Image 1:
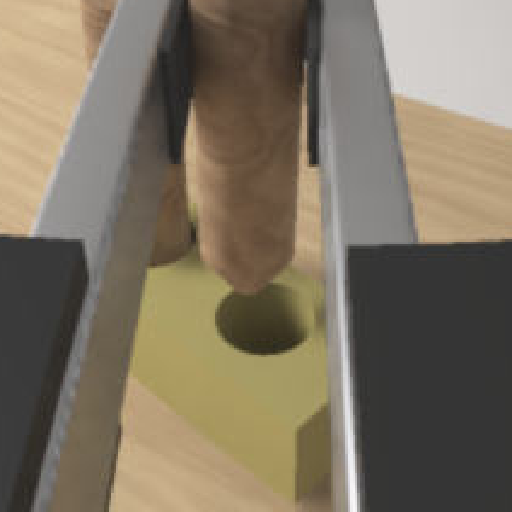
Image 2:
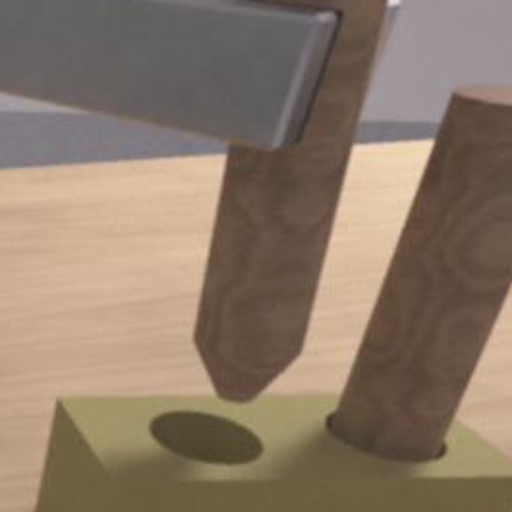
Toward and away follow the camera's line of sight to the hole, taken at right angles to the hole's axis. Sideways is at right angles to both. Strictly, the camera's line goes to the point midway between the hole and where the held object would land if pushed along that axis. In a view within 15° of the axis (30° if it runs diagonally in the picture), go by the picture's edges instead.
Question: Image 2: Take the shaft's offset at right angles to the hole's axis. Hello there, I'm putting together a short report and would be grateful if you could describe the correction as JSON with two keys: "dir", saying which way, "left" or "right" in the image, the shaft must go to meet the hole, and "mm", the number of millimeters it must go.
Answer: {"dir": "left", "mm": 3.2}
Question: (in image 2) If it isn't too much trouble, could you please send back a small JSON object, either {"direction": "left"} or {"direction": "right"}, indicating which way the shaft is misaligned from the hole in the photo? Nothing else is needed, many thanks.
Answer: {"direction": "right"}
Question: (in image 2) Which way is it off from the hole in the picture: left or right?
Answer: Right
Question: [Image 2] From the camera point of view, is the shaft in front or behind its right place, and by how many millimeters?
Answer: Behind, 2.9 mm
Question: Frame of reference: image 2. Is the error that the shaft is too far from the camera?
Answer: Yes
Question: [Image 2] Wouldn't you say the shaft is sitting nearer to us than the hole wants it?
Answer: No
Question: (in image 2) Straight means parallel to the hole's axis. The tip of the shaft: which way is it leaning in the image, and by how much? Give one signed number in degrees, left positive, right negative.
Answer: -4°
